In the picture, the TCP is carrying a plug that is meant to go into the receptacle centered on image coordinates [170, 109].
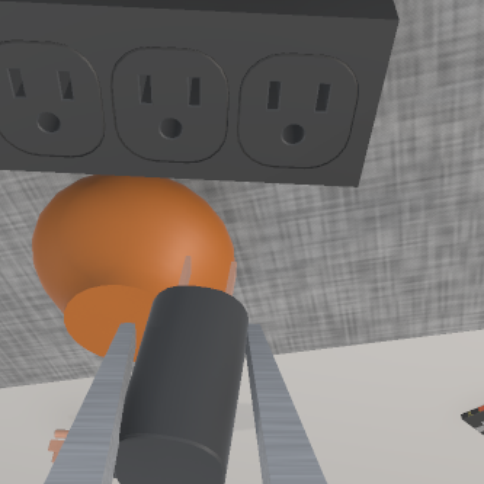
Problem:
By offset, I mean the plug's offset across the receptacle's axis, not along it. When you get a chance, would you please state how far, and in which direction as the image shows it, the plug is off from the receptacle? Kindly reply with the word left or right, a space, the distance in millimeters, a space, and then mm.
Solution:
right 16.0 mm
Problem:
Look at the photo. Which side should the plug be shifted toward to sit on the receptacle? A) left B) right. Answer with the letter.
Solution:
A
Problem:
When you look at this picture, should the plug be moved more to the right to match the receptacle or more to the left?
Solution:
left
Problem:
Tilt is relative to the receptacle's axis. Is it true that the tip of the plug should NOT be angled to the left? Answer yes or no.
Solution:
no
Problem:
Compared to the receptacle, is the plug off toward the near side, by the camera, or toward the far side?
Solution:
Toward the far side, 35.5 mm.
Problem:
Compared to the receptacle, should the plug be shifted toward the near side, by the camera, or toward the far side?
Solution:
Toward the near side, 35.5 mm.
